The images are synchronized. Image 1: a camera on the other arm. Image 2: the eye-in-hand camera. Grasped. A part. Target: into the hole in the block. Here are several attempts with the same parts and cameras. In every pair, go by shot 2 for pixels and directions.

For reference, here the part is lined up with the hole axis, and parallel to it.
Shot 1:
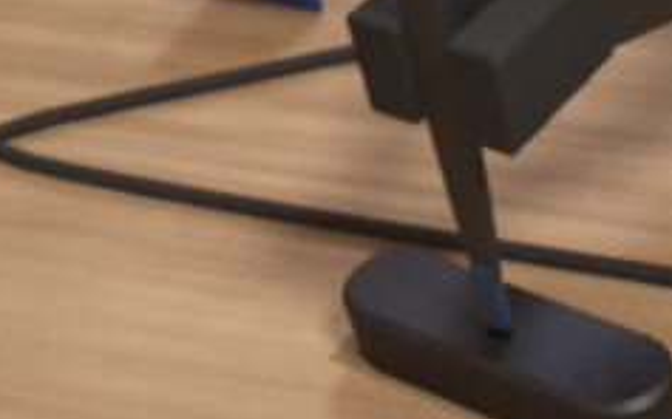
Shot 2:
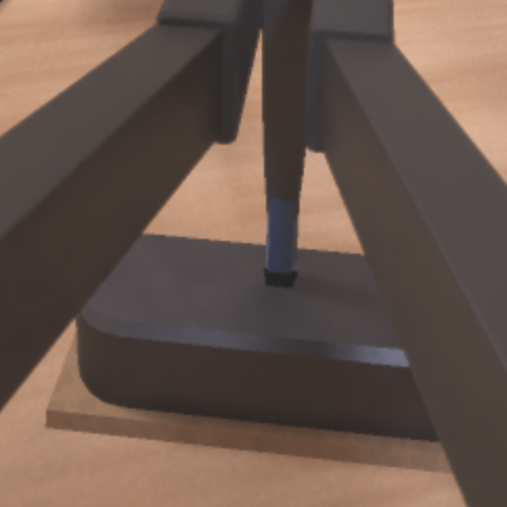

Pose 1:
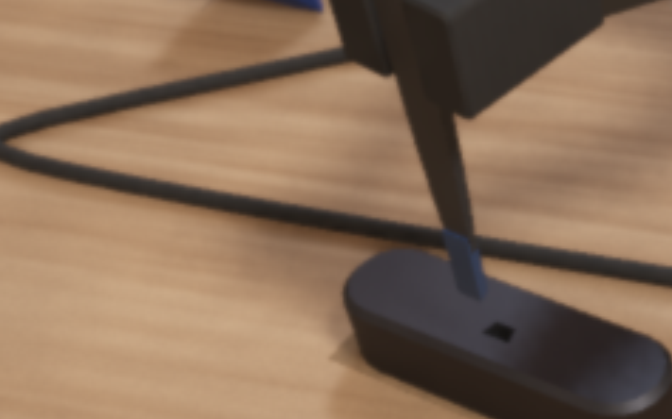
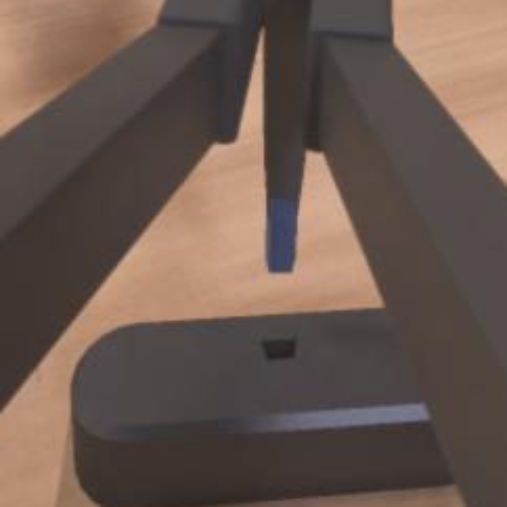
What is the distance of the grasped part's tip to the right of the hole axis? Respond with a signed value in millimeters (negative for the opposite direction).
-0.2
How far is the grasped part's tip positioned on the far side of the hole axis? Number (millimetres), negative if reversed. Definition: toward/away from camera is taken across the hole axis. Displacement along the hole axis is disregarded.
3.2
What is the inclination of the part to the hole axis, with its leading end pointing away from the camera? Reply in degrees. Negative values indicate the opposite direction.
0
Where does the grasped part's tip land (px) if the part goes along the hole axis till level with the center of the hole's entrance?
(278, 328)

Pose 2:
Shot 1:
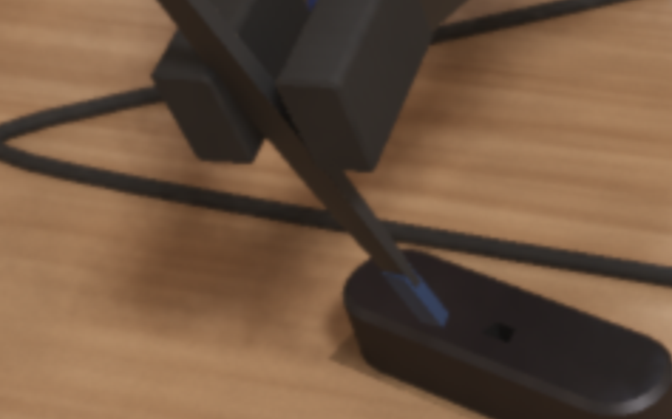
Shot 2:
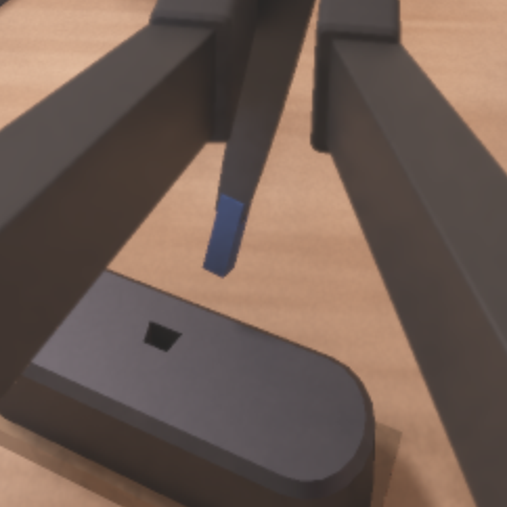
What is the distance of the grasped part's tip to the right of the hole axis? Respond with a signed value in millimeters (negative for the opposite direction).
8.2
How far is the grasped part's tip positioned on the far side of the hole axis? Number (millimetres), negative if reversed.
3.2
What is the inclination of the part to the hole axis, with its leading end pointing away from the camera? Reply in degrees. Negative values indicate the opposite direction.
-6
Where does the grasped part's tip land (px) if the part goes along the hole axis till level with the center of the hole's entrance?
(218, 302)

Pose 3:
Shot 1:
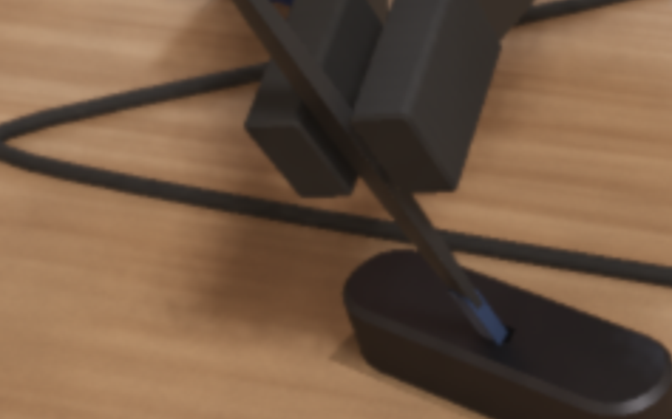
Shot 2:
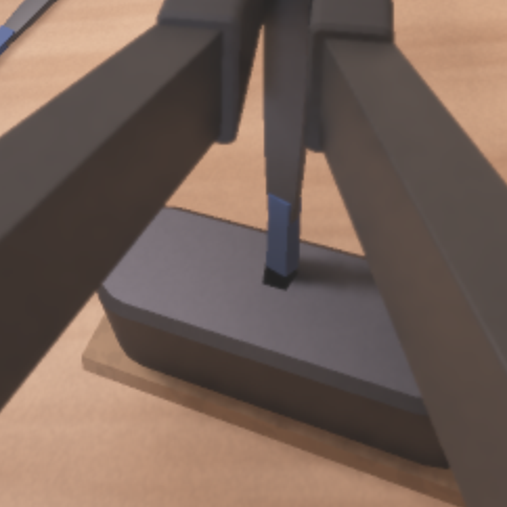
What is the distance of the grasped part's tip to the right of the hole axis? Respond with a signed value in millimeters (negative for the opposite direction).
0.7
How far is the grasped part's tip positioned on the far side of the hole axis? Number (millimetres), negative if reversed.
1.0
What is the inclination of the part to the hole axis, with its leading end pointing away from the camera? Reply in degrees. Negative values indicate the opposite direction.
-8
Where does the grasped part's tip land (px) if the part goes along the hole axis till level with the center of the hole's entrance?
(281, 268)

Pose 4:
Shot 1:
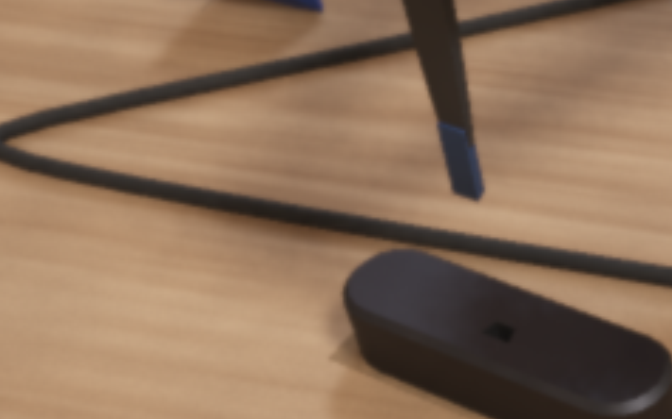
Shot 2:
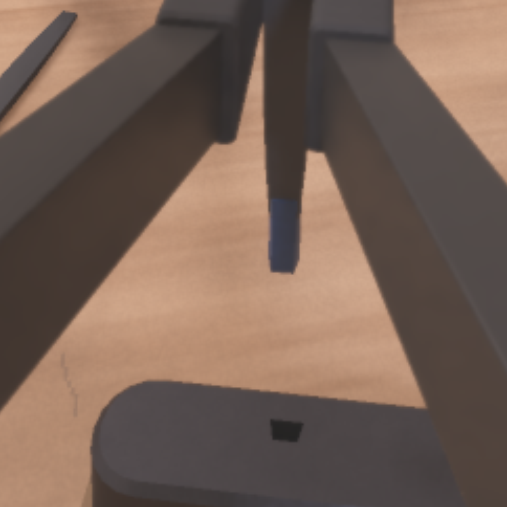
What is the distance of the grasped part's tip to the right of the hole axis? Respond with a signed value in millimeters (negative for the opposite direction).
-1.4
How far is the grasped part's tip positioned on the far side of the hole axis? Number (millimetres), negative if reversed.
1.1
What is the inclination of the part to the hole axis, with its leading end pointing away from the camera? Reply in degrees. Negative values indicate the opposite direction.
0
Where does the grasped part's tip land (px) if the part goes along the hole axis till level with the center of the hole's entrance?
(276, 422)
